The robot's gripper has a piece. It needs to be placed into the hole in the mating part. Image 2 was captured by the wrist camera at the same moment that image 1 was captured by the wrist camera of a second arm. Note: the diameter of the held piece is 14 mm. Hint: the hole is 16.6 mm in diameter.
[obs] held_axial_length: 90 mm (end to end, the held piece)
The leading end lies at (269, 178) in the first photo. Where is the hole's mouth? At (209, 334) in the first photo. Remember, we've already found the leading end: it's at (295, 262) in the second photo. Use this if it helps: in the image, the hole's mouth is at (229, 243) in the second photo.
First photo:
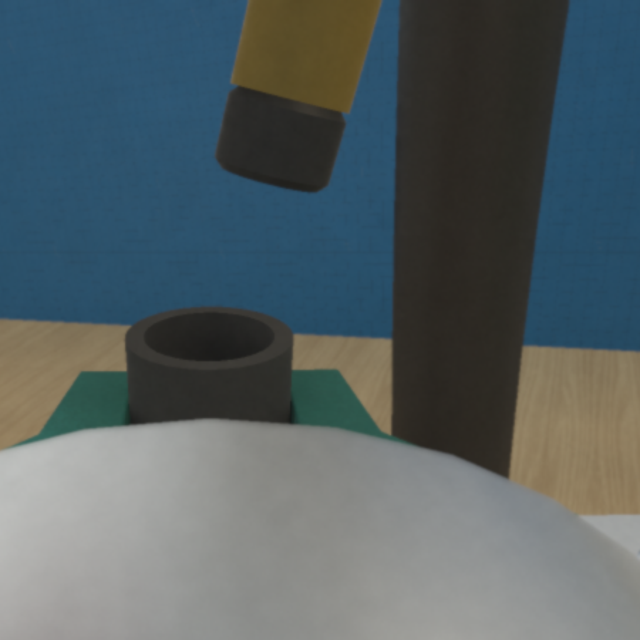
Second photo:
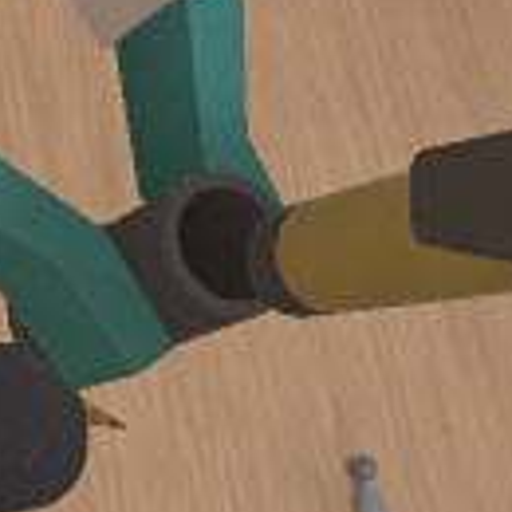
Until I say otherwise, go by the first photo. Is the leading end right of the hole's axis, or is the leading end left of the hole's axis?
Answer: right
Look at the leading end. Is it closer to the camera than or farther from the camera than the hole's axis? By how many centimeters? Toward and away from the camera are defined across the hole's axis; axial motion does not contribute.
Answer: 0.5 cm farther
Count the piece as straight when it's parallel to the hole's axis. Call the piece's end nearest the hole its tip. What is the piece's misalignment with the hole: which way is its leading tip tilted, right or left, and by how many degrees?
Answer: Left, 13.2 degrees
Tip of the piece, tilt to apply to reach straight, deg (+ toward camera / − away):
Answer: -3.2°
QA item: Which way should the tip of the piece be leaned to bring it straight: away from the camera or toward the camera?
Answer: The tip should be leaned 3.2° away from the camera.
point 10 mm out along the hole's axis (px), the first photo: (208, 256)
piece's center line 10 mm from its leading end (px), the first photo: (292, 88)
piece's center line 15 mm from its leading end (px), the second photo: (359, 249)
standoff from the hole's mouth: 1.8 cm
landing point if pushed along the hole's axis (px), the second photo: (212, 296)
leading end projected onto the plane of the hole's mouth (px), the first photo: (265, 322)
